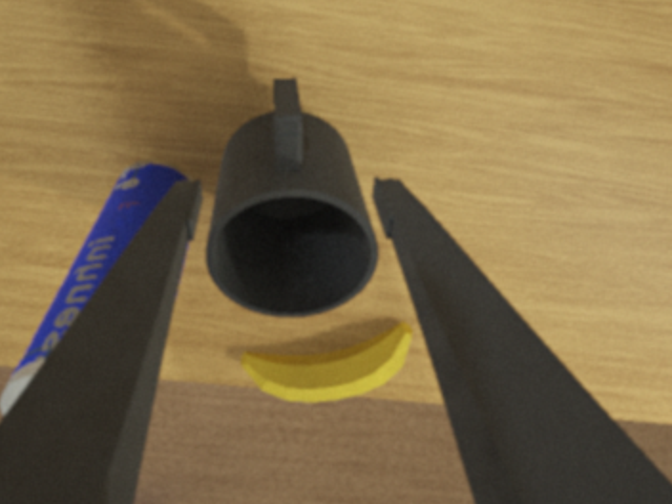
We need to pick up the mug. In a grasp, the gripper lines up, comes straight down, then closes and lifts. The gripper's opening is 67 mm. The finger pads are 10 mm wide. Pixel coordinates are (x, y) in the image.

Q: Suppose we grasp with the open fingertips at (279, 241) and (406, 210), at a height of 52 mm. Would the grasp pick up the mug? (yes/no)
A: yes
